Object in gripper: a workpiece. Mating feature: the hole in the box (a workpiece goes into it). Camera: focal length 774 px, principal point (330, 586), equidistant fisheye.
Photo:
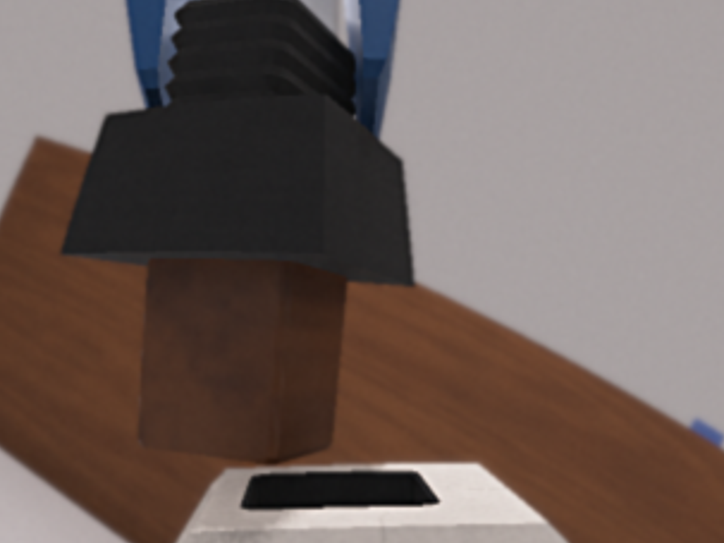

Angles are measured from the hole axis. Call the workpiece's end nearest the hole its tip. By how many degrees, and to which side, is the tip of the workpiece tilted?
6.4° to the left
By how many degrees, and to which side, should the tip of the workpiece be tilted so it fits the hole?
6.4° to the right
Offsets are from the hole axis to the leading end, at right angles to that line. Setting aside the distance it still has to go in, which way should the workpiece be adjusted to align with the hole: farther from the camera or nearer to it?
Nearer
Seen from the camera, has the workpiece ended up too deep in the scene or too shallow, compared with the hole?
Too deep
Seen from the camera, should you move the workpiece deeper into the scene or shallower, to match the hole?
Shallower
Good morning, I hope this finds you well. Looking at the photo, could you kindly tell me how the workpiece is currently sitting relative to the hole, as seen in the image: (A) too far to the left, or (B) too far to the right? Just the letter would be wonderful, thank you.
A
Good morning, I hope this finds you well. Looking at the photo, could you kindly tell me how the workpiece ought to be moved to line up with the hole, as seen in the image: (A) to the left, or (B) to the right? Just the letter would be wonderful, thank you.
B
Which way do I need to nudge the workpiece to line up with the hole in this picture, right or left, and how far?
Right, 12.1 mm
